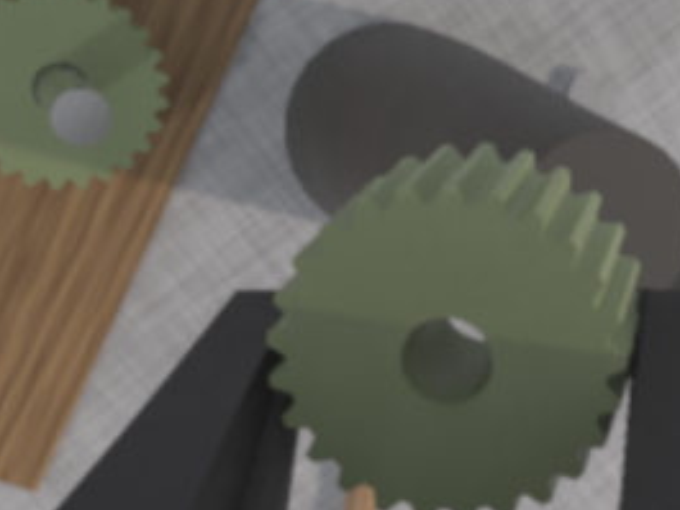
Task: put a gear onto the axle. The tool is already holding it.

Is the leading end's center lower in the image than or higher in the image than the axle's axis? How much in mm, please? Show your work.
Leading end at (484, 300), axle at (81, 117)
Gap along the axis ≈ 74.3 mm
Pushed straight on, it lands at (330, 195)
Its miss has a component of 89.8 px down in the image
Scale that way ≈ 8.02 px/mm
Offset = 89.8 / 8.02 = 11.2 mm
=> 11.2 mm lower
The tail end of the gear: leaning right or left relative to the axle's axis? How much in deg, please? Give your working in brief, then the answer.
Leading end at (484, 300)
10 mm back along its center line: (464, 332)
If it were straight, that would be at (514, 321)
The difference has a component of 47.7 px left
At about 11.37 px/mm, that's 47.7 / 11.37 = 4.2 mm
Its tail end leans asin(4.2 / 10) = 25° that way, so its leading end points right
=> 25 deg left
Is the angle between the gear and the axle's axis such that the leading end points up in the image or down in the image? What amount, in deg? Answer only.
4 deg up
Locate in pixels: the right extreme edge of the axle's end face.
(111, 116)
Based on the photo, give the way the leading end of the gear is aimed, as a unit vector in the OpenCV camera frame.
[0.00, -0.29, 0.96]
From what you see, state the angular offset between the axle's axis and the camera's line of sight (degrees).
6
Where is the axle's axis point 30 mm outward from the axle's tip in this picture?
(100, 143)
